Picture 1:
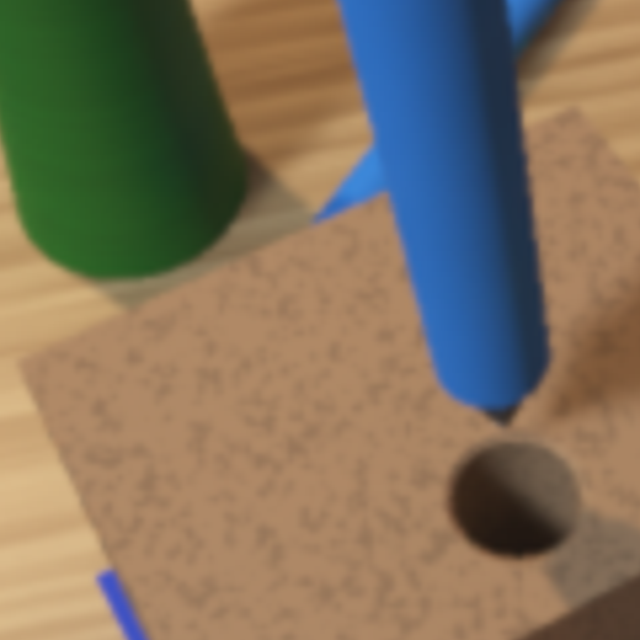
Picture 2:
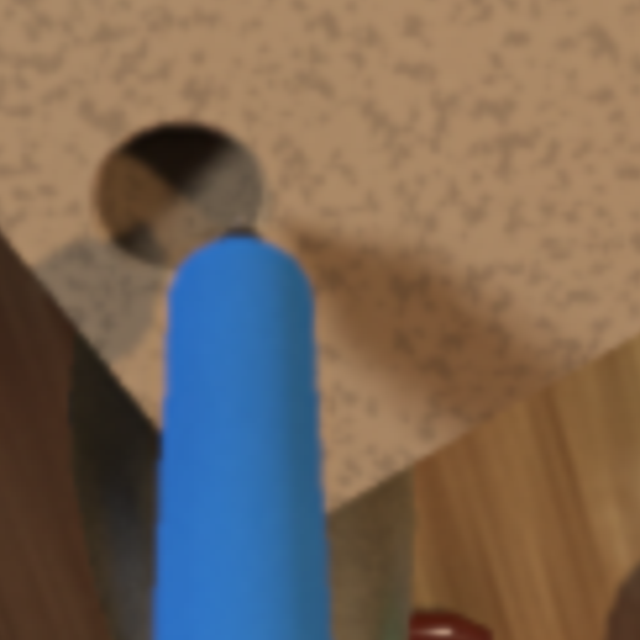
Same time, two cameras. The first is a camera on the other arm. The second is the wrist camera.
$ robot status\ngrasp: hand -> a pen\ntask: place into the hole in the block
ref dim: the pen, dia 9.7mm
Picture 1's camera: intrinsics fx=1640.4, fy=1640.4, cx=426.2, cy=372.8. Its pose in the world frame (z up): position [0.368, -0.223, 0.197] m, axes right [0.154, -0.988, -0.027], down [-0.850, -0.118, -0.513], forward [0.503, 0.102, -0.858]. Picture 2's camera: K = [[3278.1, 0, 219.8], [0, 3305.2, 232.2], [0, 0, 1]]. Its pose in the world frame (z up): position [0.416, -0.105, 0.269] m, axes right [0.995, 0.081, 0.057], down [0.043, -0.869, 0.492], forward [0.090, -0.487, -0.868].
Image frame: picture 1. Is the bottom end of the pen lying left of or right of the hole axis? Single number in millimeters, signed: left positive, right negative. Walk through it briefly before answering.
Leading end at [505, 424], hole at [517, 495]
Gap along the axis ≈ 6.0 mm
Pushed straight in, it lands at [504, 456]
Its miss has a component of 14.6 px left
Scale that way ≈ 11.03 px/mm
Offset = 14.6 / 11.03 = 1.3 mm
So: 1.3
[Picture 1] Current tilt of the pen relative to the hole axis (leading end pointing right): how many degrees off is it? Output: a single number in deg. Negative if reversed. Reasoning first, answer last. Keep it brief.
Leading end at [505, 424]
50 mm back along its center line: [437, 71]
If it were straight, that would be at [516, 33]
The difference has a component of 77.0 px left
At about 16.17 px/mm, that's 77.0 / 16.17 = 4.8 mm
Its tail end leans asin(4.8 / 50) = 6° that way, so its leading end points right
So: 6
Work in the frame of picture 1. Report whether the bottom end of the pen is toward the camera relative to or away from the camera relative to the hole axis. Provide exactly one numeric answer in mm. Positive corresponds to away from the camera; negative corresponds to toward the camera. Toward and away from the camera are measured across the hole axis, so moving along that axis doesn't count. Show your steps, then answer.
Picture 1: leading end at [505, 424], hole at [517, 495]
Picture 2: leading end at [240, 224], hole at [180, 201]
Let g be the gap along the axis, d the offset away from picture 1's camera, and s the offset to the right in picture 1
s ≈ -1.3 mm
In picture 1 it looks 6.2 mm out along the axis: 0.45 g + 0.89 d + 0.01 s = 6.2
In picture 2 it looks 4.0 mm across the axis (right is positive): 1.0 d - 0.06 s = 4.0
Solving: g = 6.0 mm, d = 3.9 mm
So: 3.9
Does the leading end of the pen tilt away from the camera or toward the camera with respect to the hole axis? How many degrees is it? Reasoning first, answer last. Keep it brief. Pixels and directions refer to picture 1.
If it were straight, the pen would be seen about 29° from end-on
It's seen about 26° from end-on
Its tail end leans 29 - 26 = 3° toward the camera, so its leading end points away from the camera
So: Away, 3 deg
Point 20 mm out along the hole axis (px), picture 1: [522, 383]
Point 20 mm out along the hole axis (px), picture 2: [194, 349]
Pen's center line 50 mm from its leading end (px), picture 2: [242, 592]
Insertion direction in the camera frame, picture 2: [-0.06, -0.49, 0.87]
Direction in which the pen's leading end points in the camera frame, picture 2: [0.00, -0.41, 0.91]
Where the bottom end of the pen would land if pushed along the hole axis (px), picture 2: [235, 183]
